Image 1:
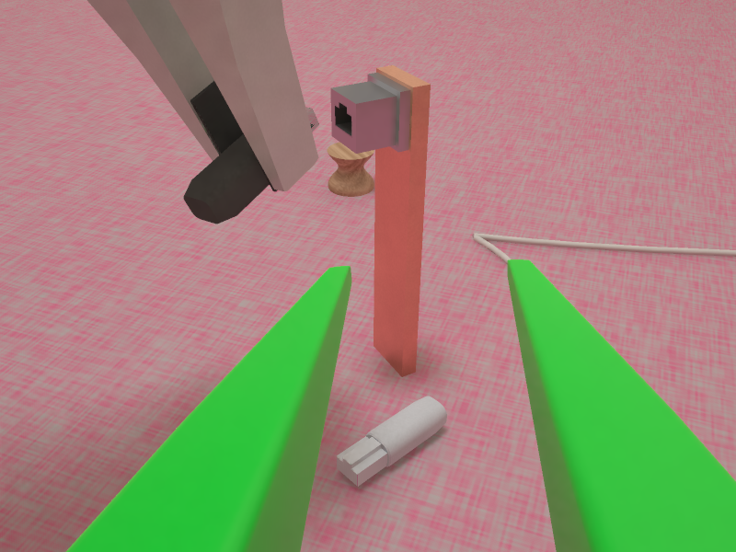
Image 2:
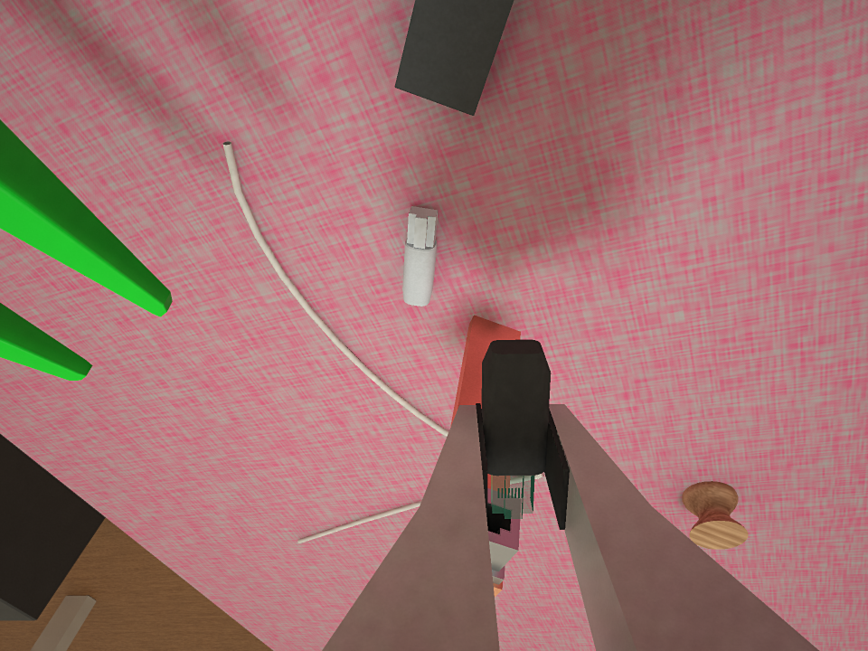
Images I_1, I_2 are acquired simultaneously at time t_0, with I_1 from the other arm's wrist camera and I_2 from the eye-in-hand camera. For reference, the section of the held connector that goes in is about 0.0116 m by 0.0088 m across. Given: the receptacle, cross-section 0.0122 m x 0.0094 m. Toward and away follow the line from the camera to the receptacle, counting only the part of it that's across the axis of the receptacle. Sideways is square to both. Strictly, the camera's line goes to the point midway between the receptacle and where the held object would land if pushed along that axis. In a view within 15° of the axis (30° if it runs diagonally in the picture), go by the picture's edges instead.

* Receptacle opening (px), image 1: (343, 120)
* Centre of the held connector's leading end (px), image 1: (304, 114)
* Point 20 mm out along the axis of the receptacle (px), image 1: (290, 131)
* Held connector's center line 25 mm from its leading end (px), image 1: (255, 159)
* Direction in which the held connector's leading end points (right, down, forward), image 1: [0.58, -0.68, 0.45]
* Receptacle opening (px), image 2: (492, 515)
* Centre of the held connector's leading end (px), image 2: (511, 506)
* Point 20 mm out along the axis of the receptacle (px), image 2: (518, 482)
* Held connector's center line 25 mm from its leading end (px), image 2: (513, 432)
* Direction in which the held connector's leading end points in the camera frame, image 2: [0.03, 0.93, 0.36]
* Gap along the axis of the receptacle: 14.5 mm
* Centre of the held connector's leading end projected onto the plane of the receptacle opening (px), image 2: (493, 529)
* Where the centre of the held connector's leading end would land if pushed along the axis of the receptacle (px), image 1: (342, 107)
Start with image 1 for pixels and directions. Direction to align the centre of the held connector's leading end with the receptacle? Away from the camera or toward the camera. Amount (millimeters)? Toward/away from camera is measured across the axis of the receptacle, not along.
1.2 mm away
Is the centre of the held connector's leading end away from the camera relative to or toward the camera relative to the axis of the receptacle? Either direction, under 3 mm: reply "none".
none
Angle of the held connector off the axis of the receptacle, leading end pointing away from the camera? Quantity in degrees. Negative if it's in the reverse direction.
+13
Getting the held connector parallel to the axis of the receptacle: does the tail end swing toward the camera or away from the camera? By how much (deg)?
13° away
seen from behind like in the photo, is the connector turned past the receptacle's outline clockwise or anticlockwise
anticlockwise
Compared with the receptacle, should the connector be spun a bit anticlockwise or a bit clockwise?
clockwise
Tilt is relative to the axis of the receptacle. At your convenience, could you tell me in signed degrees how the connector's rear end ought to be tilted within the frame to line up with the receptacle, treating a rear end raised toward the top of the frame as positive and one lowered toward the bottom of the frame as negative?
+26°
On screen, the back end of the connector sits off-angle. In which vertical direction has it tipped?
Down
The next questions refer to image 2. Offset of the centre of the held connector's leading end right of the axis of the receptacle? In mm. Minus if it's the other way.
+2.7
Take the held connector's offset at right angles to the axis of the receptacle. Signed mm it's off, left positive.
-2.7 mm
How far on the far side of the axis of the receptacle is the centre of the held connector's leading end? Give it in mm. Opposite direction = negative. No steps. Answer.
-3.8
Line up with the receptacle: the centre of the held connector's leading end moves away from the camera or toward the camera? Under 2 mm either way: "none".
Away
